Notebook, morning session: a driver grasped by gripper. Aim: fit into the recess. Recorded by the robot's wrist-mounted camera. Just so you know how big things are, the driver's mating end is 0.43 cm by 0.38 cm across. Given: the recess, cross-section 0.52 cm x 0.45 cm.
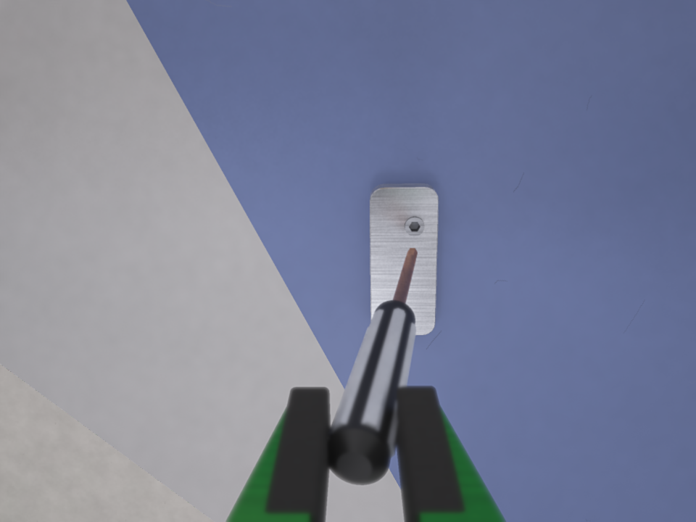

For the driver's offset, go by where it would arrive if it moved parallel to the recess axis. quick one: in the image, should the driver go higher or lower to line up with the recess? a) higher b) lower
a

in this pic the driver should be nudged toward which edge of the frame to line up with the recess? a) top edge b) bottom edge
a

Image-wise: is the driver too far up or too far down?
Too far down

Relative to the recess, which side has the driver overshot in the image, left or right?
Left

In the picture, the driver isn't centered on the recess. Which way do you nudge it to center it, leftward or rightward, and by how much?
Rightward, 1.9 mm

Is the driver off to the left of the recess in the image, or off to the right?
It's off to the left.

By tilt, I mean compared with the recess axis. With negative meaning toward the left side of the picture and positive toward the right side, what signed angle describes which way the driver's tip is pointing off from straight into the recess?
+8°
